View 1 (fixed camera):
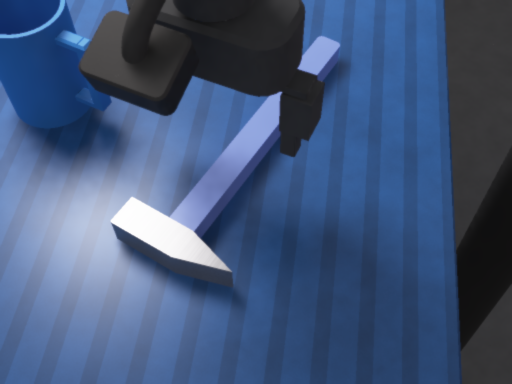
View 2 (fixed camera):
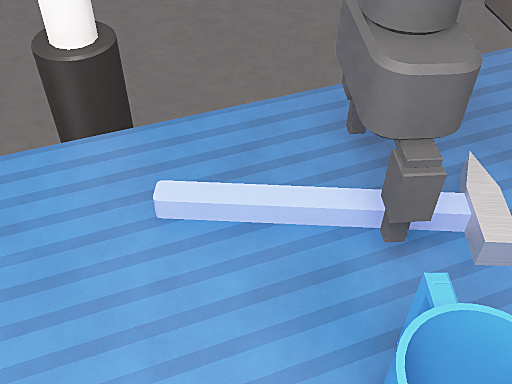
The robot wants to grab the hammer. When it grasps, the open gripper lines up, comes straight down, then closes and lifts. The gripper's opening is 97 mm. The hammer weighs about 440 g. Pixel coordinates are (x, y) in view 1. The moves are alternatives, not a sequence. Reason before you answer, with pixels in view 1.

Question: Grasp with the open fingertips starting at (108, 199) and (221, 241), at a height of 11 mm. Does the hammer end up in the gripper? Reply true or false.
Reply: Way in: clear.
The fingers overlap it by 14 mm from their tips.
Width at the pads: 56 mm
Once gripped, the pads press on it about 10° from head-on.
Weight: about 440 g
Center of mass: (181, 224), 13 mm horizontally from the middle of where it's gripped
The pads can hold that.
Answer: true

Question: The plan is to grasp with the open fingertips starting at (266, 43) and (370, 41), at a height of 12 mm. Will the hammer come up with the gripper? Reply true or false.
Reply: Way in: clear.
The fingers overlap it by 7 mm from their tips.
They only catch its edge, so the first finger pushes it aside.
Answer: false
